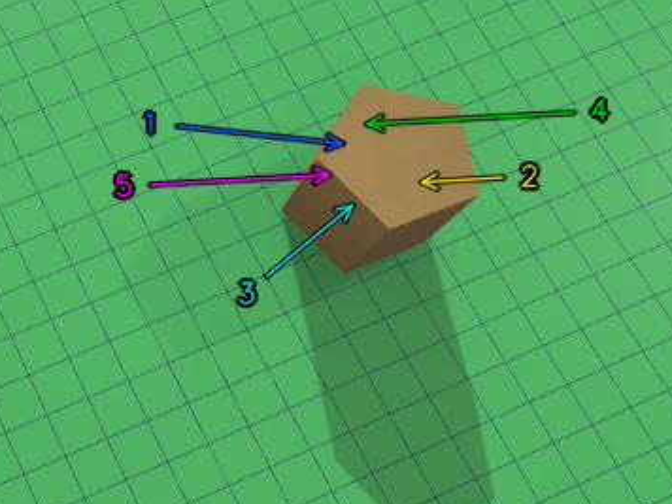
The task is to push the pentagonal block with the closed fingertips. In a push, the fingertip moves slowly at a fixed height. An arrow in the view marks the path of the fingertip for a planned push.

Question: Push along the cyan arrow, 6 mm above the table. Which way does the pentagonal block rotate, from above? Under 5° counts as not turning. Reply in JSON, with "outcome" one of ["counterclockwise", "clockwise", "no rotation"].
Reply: {"outcome": "no rotation"}
